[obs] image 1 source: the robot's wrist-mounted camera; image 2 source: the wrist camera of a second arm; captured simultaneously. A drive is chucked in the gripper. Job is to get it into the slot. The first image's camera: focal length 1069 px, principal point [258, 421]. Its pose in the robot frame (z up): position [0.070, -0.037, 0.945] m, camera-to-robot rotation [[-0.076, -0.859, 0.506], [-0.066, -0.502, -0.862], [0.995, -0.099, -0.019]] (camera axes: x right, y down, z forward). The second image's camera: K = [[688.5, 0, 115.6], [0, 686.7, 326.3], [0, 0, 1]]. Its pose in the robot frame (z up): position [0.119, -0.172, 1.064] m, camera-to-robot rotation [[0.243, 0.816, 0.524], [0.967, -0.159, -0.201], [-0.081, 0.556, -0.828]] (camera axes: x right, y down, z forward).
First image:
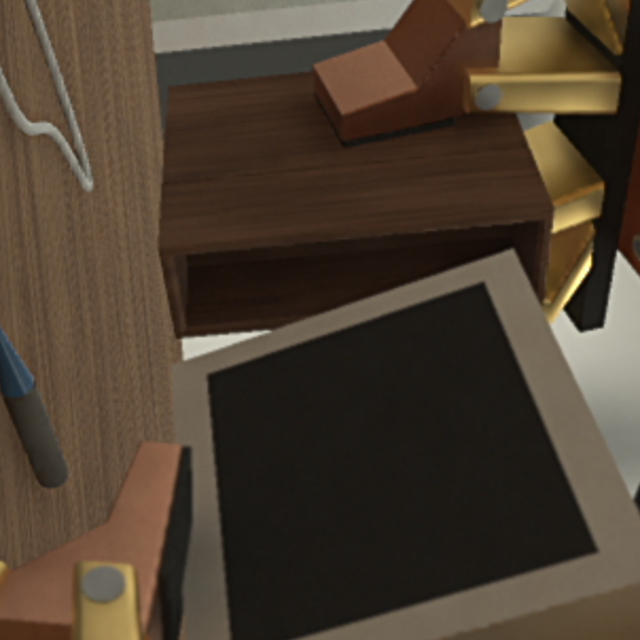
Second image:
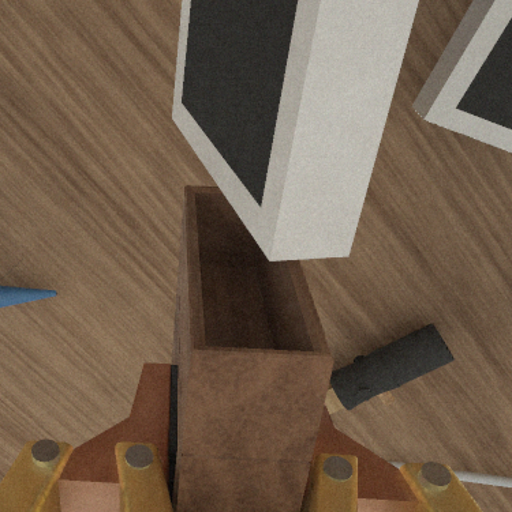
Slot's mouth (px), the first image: [356, 278]
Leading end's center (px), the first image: [347, 334]
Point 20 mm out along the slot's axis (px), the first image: [369, 362]
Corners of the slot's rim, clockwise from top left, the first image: [173, 258], [540, 223], [532, 297], [186, 330]
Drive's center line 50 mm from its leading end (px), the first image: [413, 598]
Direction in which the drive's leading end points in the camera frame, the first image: [-0.09, -0.68, 0.73]
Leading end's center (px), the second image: [244, 175]
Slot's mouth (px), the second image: [242, 251]
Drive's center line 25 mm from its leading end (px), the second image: [270, 9]
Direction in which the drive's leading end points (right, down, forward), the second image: [-0.04, 0.81, 0.59]
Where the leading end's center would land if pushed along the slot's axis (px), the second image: [235, 244]
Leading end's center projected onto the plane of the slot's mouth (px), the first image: [340, 284]

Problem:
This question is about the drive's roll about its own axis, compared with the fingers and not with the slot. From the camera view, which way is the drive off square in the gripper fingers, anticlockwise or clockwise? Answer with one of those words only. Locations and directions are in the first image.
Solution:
anticlockwise

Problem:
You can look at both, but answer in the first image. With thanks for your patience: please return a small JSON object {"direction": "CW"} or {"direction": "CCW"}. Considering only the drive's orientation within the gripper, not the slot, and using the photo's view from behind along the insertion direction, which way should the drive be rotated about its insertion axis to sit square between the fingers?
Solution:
{"direction": "CW"}

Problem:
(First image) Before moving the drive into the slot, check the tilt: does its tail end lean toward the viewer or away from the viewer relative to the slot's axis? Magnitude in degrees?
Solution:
Toward, 1.2 degrees

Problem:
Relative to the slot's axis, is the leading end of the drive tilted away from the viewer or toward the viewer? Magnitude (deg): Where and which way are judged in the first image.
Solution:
Away, 1.2 degrees

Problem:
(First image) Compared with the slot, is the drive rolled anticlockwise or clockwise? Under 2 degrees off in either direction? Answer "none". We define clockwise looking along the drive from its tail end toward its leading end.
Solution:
Anticlockwise

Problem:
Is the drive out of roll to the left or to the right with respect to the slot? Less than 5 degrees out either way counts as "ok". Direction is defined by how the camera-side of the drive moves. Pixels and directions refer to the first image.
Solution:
Left

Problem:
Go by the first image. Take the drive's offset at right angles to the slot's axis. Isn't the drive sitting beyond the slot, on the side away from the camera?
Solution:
Yes

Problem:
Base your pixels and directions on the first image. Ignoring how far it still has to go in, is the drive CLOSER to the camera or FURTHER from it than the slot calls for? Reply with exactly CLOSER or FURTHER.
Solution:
FURTHER

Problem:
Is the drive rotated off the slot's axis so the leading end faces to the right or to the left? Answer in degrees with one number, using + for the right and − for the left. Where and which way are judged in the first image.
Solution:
-3.8

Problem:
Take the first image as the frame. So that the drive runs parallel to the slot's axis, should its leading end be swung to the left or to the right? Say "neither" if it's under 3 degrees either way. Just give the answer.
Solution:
Right

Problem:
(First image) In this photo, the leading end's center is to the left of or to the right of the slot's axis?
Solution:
Left

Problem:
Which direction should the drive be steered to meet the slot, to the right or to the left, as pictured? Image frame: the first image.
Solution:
It should be steered to the right.
